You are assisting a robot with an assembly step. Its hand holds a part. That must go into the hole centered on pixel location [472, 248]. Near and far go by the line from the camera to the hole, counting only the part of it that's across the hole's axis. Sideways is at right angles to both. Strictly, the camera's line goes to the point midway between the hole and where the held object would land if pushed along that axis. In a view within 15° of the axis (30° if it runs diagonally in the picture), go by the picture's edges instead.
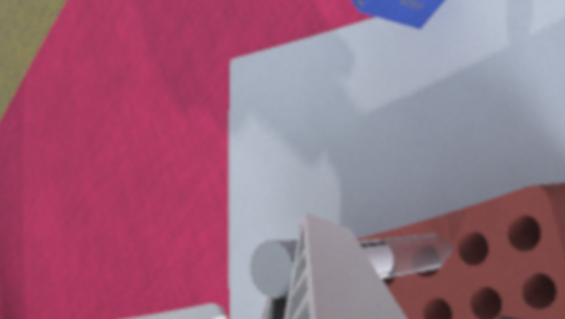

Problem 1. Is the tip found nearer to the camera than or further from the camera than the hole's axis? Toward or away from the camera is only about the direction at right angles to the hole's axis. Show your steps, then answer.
Tip at (448, 248), hole at (472, 248)
Gap along the axis ≈ 2.2 mm
Pushed straight in, it lands at (452, 247)
Its miss has a component of 20.0 px further from the camera
Scale that way ≈ 2.6 px/mm
Offset = 20.0 / 2.6 = 7.7 mm
Final answer: further
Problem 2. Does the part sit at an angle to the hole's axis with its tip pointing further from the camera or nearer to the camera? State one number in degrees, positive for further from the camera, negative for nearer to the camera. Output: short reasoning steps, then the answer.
If it were straight, the part would be seen about 35° from end-on
It's seen about 31° from end-on
Its tail end leans 35 - 31 = 4° nearer to the camera, so its tip points further from the camera
Final answer: 4
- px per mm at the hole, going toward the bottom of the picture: 3.0
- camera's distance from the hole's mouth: 22.1 cm
